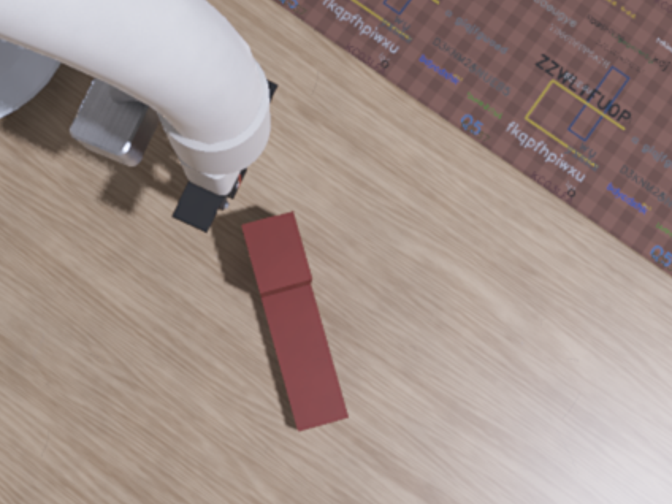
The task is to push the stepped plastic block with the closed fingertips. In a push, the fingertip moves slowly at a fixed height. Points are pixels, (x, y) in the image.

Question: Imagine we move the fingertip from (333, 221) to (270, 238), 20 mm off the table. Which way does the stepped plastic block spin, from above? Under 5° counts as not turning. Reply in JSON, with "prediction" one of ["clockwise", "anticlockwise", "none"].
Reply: {"prediction": "anticlockwise"}
